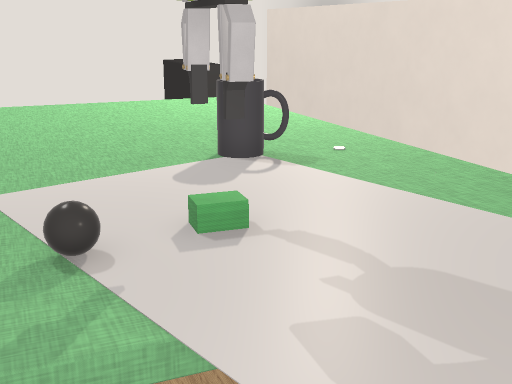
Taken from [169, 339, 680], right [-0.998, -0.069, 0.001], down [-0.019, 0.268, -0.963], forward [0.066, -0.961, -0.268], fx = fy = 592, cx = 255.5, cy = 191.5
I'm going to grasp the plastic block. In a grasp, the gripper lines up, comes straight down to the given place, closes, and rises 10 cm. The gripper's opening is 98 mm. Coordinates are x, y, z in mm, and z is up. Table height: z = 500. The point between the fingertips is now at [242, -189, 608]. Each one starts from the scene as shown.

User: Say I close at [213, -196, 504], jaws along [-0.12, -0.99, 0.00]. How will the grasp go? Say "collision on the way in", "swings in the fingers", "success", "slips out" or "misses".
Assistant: slips out

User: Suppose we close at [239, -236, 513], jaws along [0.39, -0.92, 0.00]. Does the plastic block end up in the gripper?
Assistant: No.

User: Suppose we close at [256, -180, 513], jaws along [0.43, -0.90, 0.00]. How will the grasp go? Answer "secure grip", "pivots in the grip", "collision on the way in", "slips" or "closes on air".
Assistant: secure grip

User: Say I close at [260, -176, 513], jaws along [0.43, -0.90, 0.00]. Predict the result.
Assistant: It's held firmly, and lifts cleanly.

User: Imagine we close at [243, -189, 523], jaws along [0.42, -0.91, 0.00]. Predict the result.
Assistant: It's held firmly, and lifts cleanly.

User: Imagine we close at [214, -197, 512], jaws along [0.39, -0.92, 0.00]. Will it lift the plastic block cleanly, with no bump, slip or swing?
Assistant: Yes.

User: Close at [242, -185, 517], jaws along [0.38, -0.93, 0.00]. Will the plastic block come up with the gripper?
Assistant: Yes.

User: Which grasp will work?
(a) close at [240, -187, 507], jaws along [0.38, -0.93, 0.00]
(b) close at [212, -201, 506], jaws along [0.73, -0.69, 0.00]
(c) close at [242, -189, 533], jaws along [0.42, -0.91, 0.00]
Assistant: (a)
